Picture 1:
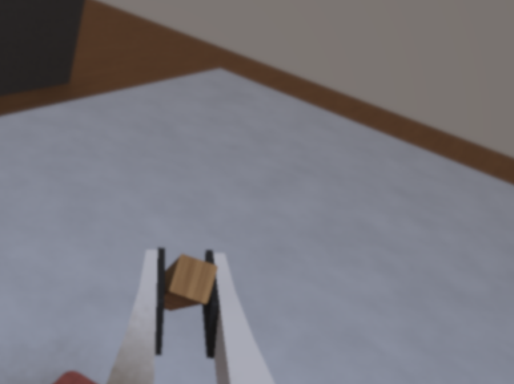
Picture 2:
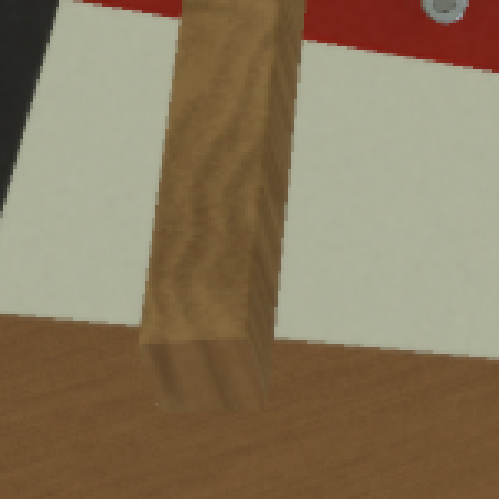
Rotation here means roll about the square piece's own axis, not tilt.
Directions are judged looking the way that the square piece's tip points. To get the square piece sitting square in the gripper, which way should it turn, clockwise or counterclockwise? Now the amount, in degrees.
counterclockwise, 16°
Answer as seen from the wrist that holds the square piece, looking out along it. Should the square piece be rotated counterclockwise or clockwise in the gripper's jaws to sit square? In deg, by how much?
counterclockwise, 16°
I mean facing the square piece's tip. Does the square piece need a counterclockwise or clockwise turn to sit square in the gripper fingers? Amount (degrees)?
clockwise, 16°
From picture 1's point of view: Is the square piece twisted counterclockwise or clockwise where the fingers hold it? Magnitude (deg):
clockwise, 16°
